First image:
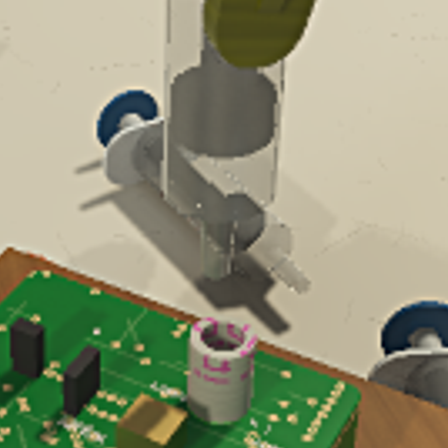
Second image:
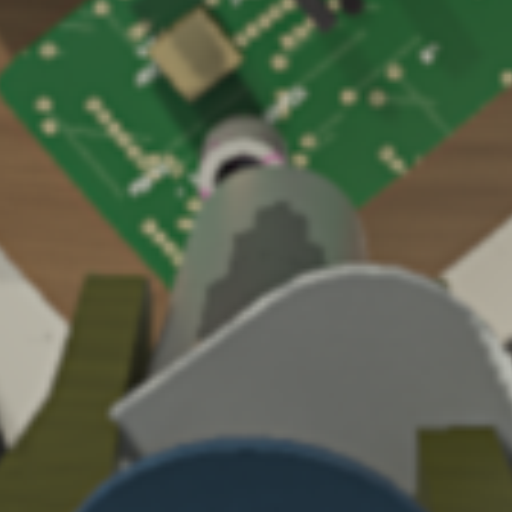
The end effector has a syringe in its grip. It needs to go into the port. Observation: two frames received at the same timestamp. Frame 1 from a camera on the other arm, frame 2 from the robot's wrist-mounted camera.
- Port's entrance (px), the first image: (222, 336)
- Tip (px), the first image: (215, 269)
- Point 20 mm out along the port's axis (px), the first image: (229, 230)
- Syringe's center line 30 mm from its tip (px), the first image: (223, 102)
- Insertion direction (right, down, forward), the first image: [-0.03, 0.84, 0.54]
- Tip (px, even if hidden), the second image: (280, 206)
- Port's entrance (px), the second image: (243, 182)
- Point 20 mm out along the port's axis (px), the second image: (240, 233)
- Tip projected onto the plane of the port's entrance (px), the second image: (279, 182)
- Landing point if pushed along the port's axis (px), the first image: (212, 320)
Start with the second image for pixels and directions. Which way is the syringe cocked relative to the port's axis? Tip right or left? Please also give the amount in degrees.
Right, 1.5°
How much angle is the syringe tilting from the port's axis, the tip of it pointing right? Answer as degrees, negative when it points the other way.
1.5
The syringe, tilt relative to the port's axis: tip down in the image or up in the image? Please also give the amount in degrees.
Down, 1.2°
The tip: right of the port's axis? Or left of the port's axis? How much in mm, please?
Right, 3.9 mm
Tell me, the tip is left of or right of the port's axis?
Right
